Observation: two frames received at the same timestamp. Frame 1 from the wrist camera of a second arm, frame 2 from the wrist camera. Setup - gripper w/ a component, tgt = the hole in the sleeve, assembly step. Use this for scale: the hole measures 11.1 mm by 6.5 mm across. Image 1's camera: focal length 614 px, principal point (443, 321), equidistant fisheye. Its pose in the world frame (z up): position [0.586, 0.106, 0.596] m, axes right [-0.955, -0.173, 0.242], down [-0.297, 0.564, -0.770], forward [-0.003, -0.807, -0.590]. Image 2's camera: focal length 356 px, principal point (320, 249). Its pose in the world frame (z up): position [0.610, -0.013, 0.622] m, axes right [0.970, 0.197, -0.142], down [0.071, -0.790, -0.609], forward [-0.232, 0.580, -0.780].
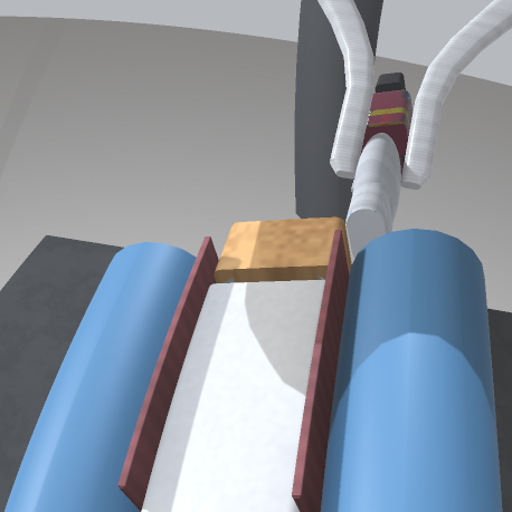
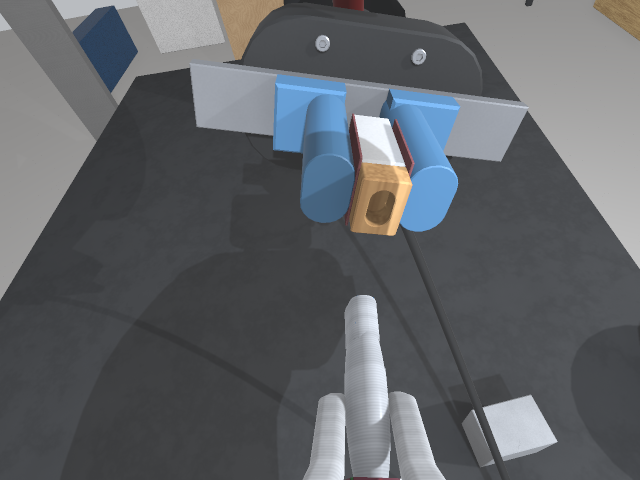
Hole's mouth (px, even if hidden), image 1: (300, 276)
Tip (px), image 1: (367, 238)
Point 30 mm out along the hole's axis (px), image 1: (333, 141)
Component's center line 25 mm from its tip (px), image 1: (380, 172)
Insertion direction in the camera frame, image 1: [0.01, 0.73, -0.68]
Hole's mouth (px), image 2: (380, 209)
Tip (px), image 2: (359, 305)
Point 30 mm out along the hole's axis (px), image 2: (400, 301)
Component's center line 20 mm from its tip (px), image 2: (365, 394)
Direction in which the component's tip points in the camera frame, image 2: [0.01, -0.79, 0.61]
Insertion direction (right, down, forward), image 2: [-0.01, -0.68, 0.74]
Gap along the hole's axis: 21.7 mm
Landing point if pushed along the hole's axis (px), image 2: (353, 244)
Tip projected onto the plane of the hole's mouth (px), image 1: (354, 346)
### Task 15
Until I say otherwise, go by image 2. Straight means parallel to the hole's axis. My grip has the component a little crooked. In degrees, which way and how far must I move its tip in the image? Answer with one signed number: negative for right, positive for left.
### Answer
3°
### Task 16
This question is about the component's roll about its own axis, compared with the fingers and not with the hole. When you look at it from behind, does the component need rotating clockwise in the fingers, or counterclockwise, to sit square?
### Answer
counterclockwise
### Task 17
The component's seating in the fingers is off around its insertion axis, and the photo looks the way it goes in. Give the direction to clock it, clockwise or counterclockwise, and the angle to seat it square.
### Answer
counterclockwise, 17°
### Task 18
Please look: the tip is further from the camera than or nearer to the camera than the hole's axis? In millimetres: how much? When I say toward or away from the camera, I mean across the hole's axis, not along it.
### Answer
10.3 mm further
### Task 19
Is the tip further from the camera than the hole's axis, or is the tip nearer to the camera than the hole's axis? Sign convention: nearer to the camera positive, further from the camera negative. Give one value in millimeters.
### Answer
-10.3
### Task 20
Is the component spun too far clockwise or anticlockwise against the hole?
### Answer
clockwise
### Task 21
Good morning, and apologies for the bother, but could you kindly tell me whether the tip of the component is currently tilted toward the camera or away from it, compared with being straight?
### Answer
Toward
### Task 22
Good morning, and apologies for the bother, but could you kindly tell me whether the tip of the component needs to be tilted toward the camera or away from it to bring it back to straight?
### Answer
Away
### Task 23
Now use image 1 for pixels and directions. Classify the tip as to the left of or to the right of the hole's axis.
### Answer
Right
